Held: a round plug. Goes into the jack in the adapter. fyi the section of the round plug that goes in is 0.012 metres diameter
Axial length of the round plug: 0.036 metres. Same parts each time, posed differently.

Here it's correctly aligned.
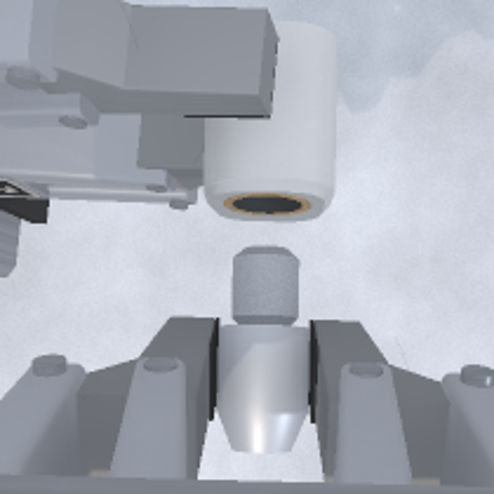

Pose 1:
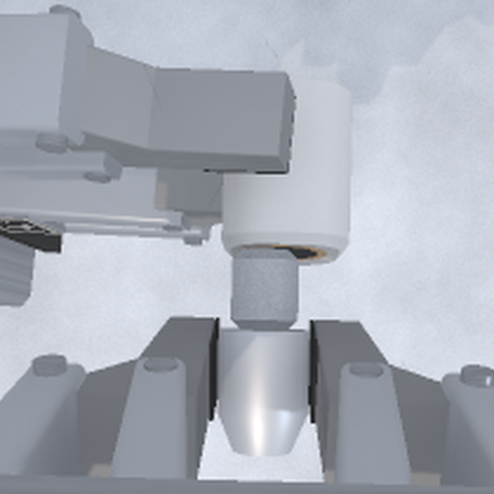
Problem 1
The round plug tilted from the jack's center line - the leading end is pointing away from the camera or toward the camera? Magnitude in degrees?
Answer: Toward, 6°
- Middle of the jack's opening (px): (283, 253)
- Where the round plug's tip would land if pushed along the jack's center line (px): (265, 247)
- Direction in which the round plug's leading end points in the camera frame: [0.02, -1.00, -0.07]

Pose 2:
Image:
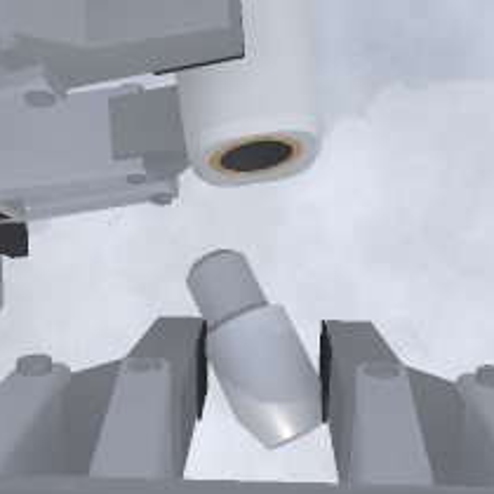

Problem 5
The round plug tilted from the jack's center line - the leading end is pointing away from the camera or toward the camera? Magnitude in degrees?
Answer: Away, 7°
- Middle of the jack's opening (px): (256, 156)
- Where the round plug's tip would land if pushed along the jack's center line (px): (200, 188)
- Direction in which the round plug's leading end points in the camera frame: [-0.43, -0.88, 0.20]
